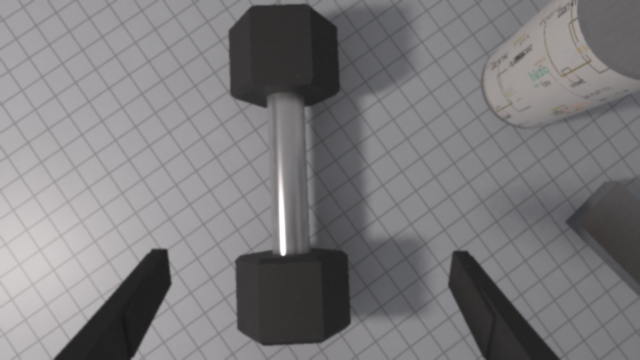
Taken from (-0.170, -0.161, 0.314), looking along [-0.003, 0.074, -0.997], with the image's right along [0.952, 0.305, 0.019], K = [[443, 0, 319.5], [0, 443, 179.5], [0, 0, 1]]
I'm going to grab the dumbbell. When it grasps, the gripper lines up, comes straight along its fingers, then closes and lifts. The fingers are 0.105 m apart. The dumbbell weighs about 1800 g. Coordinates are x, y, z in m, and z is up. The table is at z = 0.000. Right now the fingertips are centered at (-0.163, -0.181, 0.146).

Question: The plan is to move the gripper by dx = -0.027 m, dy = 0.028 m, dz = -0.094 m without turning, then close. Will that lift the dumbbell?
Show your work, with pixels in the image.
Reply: Open fingertips: (192, 187) and (369, 188)
Their height above the table: 0.051 m
Way in: clear.
Between the pads: nothing. They close 0.007 m short of it.
Answer: No

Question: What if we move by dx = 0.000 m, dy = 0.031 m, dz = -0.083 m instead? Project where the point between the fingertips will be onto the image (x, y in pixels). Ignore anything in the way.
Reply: (327, 196)

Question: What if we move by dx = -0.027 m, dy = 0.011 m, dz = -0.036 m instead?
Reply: (262, 216)
